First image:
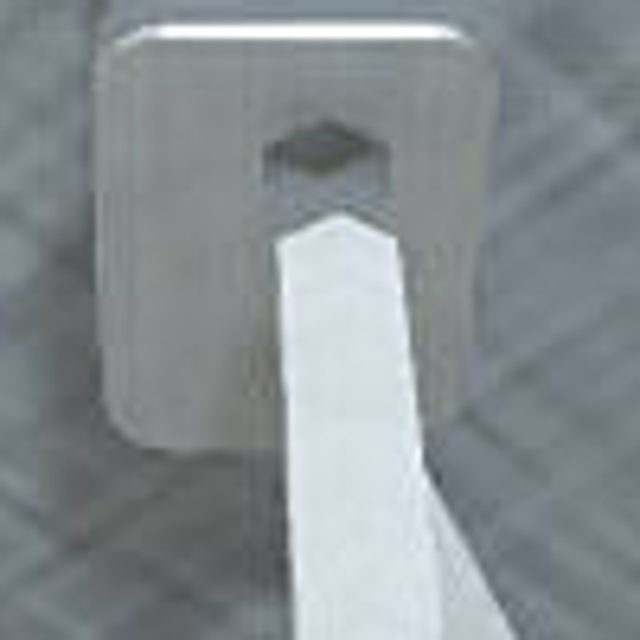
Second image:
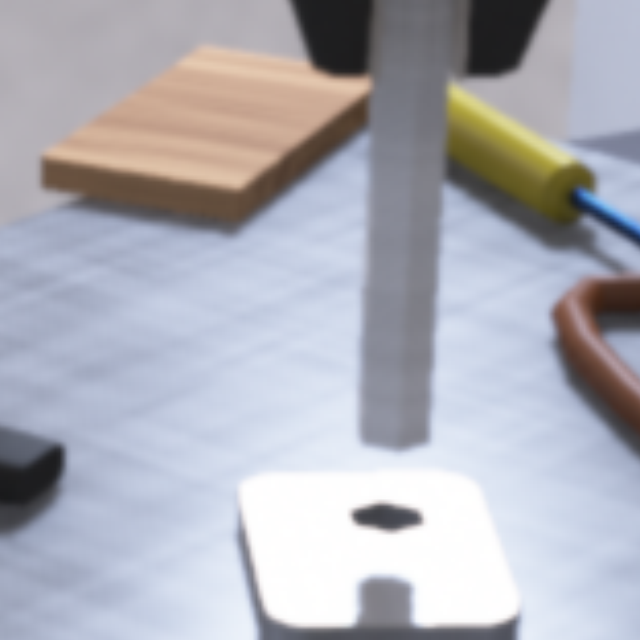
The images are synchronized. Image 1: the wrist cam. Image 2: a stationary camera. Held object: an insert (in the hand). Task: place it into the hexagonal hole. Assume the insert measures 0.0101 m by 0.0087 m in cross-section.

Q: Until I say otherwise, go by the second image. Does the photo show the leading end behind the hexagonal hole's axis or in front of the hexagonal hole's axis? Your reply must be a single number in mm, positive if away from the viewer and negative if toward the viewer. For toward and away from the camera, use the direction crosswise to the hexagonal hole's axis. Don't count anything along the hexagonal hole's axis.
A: 0.0

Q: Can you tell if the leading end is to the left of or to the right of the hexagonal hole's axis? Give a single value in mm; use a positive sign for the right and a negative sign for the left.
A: 0.2

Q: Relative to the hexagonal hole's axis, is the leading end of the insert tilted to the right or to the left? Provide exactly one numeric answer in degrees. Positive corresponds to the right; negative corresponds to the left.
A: 0

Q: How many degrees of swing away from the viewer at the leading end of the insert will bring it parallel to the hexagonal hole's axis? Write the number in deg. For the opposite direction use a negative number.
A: 0
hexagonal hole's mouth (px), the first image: [325, 175]
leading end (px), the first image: [336, 266]
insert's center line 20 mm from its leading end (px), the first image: [352, 460]
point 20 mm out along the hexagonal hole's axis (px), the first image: [339, 349]
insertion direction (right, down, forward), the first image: [0.00, -0.58, 0.82]
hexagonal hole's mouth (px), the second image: [387, 517]
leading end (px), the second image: [392, 437]
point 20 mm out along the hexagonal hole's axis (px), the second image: [394, 369]
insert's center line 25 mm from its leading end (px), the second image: [401, 247]
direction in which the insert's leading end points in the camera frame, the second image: [-0.03, 0.86, 0.51]
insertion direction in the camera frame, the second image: [-0.03, 0.86, 0.51]
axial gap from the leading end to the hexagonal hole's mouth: 10.9 mm
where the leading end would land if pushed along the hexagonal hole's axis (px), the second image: [389, 517]
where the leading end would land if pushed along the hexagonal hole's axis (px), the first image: [328, 175]
